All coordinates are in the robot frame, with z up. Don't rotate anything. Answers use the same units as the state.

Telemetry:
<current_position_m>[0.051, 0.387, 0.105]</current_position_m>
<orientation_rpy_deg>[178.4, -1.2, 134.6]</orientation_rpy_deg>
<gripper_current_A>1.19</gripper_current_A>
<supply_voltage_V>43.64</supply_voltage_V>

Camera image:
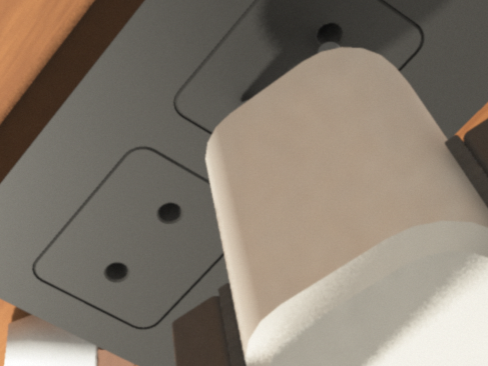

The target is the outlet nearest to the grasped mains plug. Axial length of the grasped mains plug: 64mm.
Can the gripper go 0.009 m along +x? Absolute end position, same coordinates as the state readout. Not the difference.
[0.060, 0.387, 0.105]
